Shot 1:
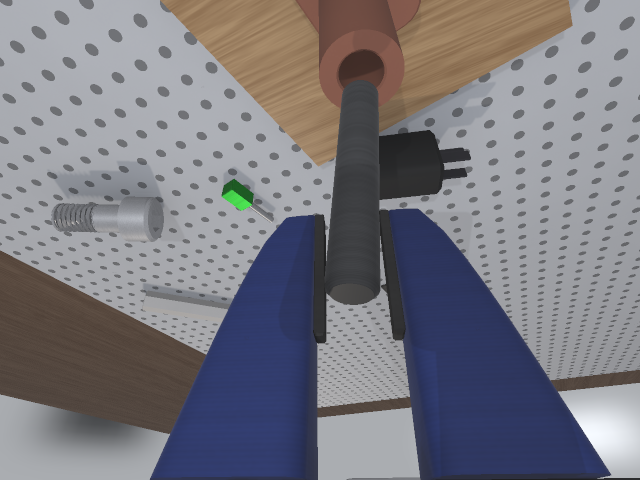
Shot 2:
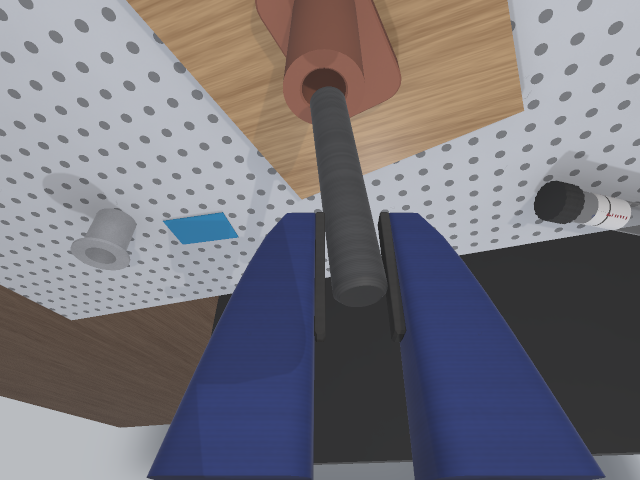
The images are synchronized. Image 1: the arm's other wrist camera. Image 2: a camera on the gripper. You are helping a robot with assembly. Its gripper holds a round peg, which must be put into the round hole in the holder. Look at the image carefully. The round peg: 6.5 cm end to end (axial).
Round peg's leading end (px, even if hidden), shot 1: (360, 94)
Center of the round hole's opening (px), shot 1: (361, 74)
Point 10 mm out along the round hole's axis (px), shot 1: (364, 93)
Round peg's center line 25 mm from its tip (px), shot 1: (357, 152)
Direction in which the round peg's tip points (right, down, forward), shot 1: [0.09, -0.80, 0.60]
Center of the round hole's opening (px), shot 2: (323, 90)
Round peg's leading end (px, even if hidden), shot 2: (327, 101)
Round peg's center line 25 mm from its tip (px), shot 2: (337, 156)
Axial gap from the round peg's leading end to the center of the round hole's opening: 8.1 mm
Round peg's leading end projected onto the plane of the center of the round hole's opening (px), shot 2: (327, 86)
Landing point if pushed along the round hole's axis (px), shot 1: (358, 79)

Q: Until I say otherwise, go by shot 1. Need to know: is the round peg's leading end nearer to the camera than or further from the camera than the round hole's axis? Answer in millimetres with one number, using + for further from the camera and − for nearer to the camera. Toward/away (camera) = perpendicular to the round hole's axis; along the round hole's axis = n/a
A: 1.5

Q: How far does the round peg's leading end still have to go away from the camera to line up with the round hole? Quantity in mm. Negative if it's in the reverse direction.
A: -1.5

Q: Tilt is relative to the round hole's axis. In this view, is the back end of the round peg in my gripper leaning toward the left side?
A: Yes

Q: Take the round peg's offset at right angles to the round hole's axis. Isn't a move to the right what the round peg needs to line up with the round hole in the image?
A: Yes

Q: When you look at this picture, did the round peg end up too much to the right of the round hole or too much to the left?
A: left

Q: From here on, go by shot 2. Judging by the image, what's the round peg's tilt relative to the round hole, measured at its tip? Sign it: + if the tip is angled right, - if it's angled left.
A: -5°

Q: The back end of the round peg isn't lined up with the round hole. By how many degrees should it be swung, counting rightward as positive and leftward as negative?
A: -5°
